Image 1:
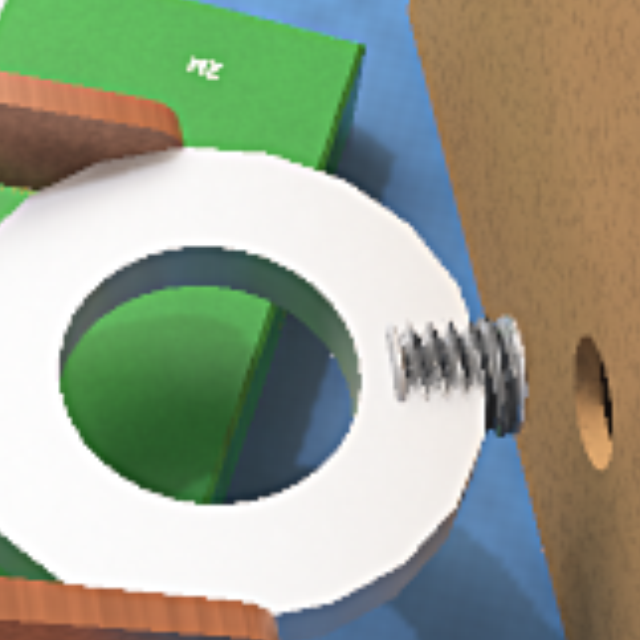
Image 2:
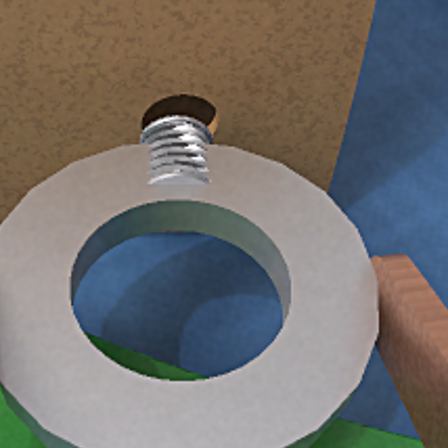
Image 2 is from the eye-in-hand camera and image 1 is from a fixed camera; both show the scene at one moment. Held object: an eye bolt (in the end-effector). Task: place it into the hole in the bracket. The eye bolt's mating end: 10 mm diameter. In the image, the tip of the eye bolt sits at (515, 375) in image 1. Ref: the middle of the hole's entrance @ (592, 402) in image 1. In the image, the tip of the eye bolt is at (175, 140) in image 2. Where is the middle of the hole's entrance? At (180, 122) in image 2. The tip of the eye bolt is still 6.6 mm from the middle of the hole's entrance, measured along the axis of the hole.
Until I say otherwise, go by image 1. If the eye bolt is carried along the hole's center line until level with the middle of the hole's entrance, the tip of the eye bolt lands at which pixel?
(596, 367)
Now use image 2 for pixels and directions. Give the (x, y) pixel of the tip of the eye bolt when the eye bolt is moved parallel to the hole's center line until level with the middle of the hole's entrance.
(172, 106)
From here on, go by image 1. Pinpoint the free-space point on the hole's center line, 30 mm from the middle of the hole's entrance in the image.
(224, 440)
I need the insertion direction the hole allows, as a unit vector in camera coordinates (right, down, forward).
[0.99, -0.10, 0.04]
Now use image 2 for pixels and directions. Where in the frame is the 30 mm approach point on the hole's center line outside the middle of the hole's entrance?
(200, 303)
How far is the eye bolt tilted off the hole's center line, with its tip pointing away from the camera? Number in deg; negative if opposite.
1
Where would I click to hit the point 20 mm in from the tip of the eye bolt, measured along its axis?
(178, 263)
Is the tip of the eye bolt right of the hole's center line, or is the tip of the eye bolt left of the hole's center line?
left
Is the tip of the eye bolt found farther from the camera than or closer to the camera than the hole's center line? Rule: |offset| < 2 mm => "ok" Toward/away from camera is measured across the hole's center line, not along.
closer
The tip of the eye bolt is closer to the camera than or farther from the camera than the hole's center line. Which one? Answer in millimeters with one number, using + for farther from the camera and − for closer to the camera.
-3
